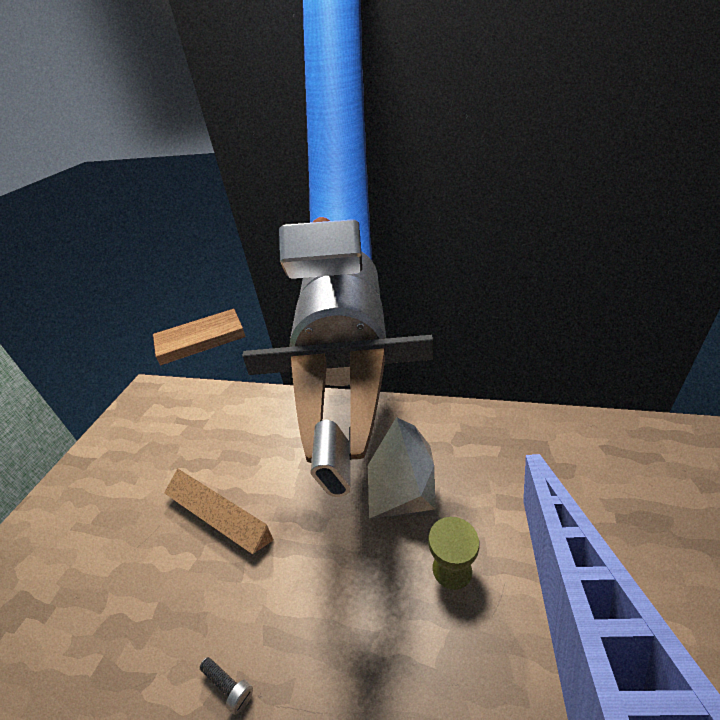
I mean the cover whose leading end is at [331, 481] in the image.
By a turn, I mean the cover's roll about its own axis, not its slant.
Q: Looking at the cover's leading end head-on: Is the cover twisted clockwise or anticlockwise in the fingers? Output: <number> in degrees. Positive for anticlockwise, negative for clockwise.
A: 19

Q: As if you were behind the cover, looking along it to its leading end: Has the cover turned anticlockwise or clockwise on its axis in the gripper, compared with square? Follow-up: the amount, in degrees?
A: Clockwise, 19°

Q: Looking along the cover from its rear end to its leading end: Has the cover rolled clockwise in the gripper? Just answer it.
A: Yes

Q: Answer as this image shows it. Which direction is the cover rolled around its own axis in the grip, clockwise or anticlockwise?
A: Anticlockwise
